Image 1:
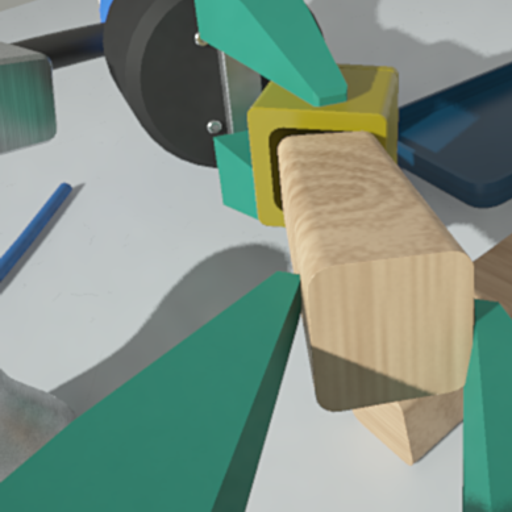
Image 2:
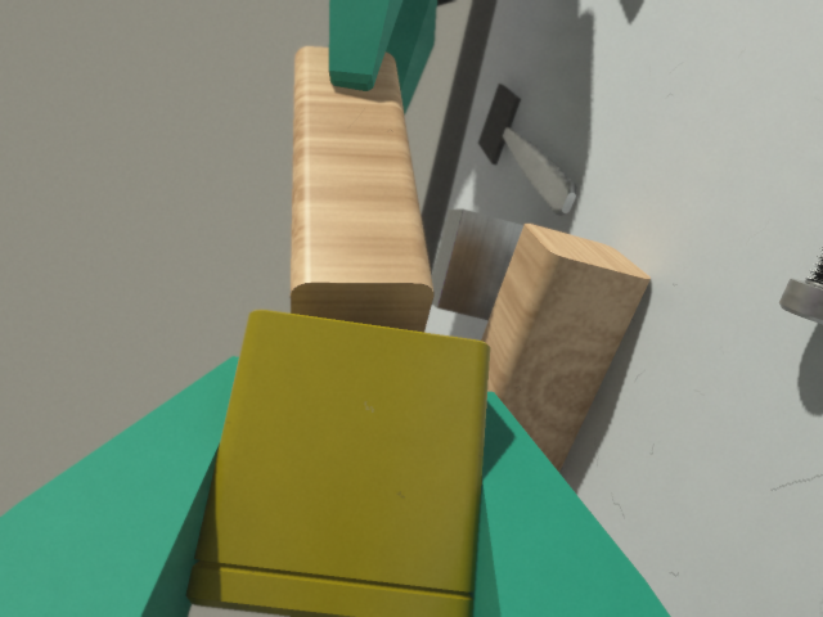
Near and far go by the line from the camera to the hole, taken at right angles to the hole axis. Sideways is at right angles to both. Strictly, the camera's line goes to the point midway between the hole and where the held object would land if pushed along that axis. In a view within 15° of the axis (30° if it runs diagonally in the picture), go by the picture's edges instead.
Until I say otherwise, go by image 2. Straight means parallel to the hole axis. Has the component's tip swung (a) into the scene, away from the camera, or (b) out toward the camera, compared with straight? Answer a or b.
b
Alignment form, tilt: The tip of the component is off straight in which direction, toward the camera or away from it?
The tip is off straight by 18° toward the camera.
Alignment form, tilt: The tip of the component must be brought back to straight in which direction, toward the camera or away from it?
The tip must be brought back 18° away from the camera.
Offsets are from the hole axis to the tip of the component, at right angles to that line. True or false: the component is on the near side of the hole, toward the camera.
False
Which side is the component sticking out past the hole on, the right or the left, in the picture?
left
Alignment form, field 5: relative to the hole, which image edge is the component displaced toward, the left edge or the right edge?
Left edge
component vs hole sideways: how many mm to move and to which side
2.2 mm, right
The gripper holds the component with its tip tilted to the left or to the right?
The tip is tilted to the right.
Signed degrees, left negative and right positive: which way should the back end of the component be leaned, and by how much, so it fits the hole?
+10°
